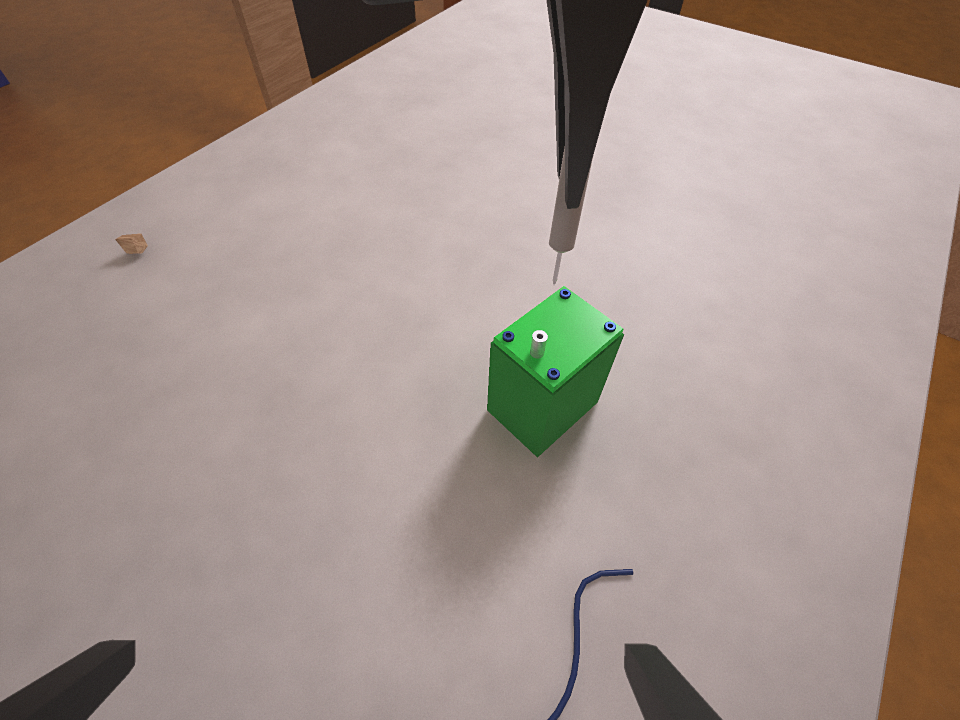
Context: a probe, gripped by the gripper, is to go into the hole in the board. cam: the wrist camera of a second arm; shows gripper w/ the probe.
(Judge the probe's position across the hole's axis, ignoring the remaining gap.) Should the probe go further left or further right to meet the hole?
left
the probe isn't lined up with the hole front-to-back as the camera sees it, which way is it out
forward, toward the camera
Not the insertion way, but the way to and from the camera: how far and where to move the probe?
8 mm farther from the camera
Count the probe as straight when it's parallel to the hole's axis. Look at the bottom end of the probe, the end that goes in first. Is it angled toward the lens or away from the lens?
toward
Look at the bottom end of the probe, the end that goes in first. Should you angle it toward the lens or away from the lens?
away
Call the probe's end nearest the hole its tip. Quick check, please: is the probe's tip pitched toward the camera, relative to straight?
Yes
